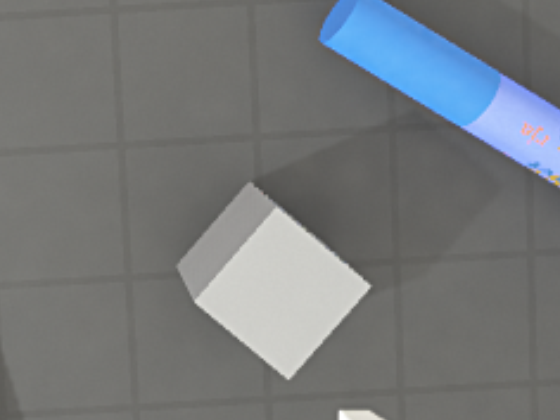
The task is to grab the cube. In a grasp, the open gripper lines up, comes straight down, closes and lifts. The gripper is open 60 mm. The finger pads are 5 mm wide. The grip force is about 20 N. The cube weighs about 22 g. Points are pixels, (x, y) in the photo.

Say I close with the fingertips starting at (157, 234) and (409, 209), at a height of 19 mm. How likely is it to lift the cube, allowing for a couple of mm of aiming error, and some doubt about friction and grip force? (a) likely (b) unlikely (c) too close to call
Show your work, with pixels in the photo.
Way in: clear.
The fingers overlap it by 10 mm from their tips.
They meet a corner or a slope.
That's too steep for friction to hold.
Answer: b
